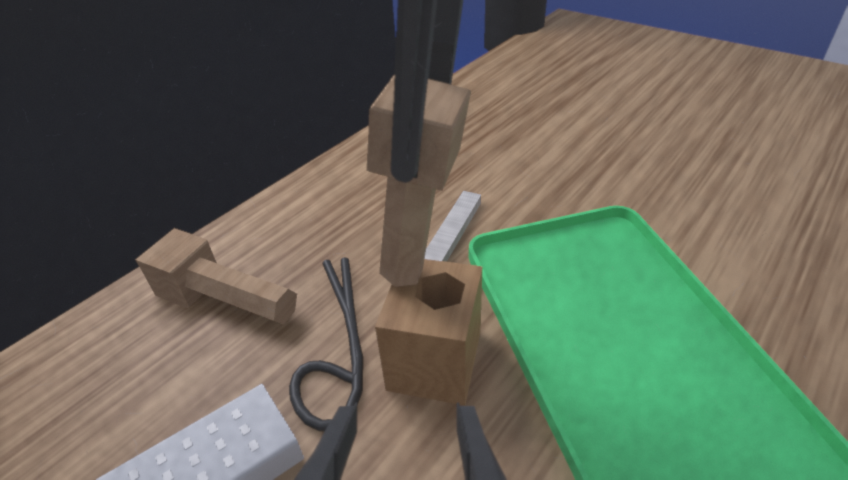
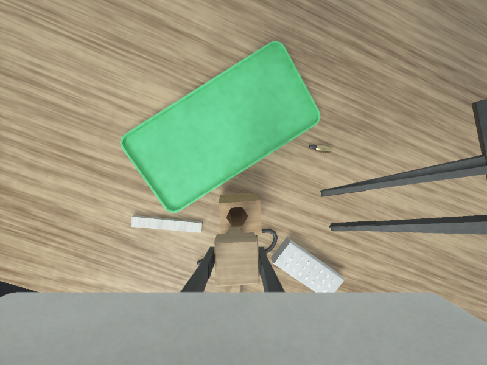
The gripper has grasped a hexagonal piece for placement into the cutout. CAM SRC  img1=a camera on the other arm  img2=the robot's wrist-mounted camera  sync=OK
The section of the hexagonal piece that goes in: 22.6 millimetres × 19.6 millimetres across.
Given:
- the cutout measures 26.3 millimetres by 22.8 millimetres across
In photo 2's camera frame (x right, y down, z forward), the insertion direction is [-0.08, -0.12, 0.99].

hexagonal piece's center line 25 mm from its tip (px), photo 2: [234, 240]
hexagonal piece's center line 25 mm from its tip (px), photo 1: [405, 234]
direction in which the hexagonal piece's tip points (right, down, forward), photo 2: [-0.07, 0.04, 1.00]
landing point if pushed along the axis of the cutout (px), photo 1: [402, 277]
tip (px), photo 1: [401, 270]
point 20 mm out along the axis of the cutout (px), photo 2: [238, 221]
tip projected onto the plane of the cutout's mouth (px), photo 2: [234, 234]
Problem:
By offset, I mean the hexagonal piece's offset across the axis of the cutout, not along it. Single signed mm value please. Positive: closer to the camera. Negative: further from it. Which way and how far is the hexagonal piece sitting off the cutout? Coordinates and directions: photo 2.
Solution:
-21
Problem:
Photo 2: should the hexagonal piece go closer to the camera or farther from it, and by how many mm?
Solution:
closer to the camera, 21 mm
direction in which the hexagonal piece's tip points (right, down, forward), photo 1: [-0.11, 0.72, 0.68]
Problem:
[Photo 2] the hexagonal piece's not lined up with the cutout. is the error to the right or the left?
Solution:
to the left
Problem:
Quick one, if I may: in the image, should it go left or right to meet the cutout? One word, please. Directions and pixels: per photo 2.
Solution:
right
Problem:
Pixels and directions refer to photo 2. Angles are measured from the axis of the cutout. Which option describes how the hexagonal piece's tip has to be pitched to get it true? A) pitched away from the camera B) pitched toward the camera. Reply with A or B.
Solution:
B
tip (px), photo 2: [234, 235]
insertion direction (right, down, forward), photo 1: [0.05, 0.75, 0.66]
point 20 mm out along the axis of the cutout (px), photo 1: [439, 261]
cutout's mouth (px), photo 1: [440, 290]
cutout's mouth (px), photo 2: [237, 216]
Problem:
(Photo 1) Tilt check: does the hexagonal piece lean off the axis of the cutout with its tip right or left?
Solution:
left
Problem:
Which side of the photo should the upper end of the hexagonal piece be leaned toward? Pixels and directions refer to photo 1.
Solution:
The left.
